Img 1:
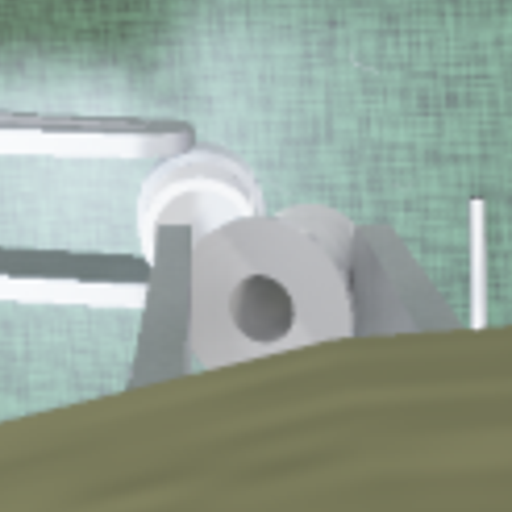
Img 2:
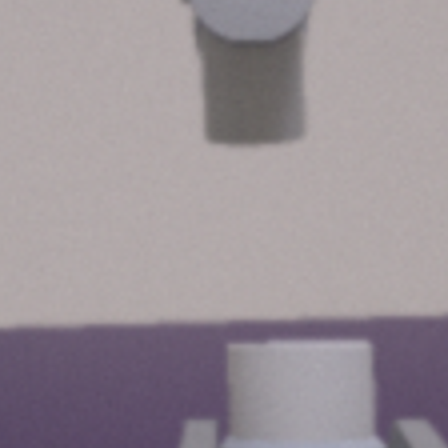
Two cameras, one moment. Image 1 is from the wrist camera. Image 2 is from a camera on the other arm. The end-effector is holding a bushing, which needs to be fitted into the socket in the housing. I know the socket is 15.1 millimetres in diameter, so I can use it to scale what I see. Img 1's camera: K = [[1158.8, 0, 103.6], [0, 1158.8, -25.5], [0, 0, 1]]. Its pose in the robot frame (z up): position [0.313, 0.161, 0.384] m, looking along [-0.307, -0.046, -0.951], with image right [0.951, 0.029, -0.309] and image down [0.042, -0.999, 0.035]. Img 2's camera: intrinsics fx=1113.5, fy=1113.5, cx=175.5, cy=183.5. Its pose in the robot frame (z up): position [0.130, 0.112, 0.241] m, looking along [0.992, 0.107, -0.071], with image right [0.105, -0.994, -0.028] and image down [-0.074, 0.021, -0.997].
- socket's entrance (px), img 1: (200, 236)
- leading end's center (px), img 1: (314, 261)
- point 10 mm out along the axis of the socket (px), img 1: (200, 255)
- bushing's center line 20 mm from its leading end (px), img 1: (267, 304)
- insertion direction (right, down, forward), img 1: [0.08, -0.04, 1.00]
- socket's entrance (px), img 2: (299, 343)
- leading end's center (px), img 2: (255, 136)
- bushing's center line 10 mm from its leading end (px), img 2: (252, 68)
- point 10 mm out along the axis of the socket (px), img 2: (297, 266)
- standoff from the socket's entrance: 30 mm
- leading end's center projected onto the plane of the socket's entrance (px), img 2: (259, 345)
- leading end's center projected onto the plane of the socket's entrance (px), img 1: (294, 204)
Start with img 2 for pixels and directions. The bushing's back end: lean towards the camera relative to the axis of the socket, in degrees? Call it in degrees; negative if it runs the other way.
21
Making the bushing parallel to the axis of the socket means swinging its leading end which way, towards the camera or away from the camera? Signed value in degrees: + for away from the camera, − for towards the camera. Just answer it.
-21
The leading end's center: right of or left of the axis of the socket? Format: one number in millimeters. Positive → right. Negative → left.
-5
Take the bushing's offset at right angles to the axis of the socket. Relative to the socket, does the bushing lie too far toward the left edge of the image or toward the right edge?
It lies too far toward the left edge.
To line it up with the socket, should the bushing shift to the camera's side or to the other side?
the camera's side
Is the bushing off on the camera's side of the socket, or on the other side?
the other side
